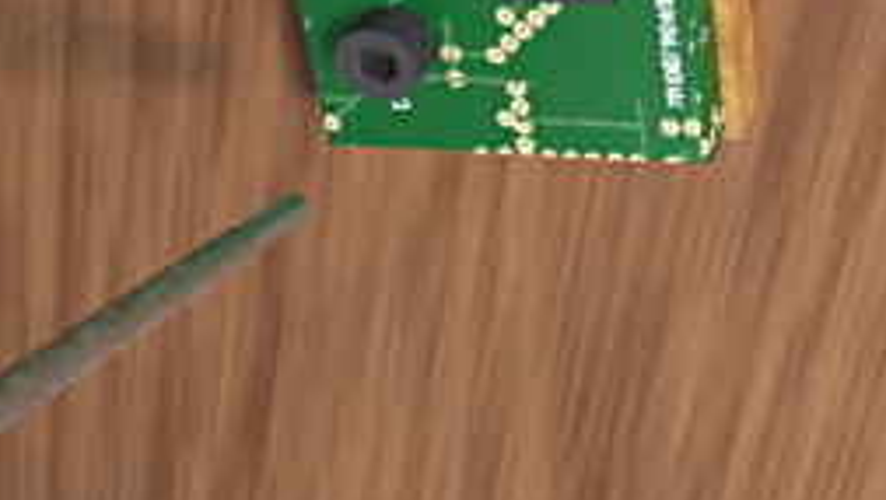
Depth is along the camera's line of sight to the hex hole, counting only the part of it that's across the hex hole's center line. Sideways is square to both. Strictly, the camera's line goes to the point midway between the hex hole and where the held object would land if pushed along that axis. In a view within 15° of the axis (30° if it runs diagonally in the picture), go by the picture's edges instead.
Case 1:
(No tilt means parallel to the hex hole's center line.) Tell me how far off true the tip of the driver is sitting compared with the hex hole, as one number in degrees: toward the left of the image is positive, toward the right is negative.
-11°
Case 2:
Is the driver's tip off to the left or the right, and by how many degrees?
The right, 11°
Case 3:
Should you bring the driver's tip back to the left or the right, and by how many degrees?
The left, 11°
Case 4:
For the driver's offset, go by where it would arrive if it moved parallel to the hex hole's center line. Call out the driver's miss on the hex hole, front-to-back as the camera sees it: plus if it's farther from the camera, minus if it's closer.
+2.4 mm
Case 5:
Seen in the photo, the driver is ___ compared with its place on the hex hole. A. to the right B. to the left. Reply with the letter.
A
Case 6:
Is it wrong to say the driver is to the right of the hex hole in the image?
No
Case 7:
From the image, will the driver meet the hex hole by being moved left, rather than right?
Yes
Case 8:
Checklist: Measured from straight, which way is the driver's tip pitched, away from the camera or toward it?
The tip is pitched 15° away from the camera.
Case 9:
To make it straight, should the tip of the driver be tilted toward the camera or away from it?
The tip should be tilted 15° toward the camera.
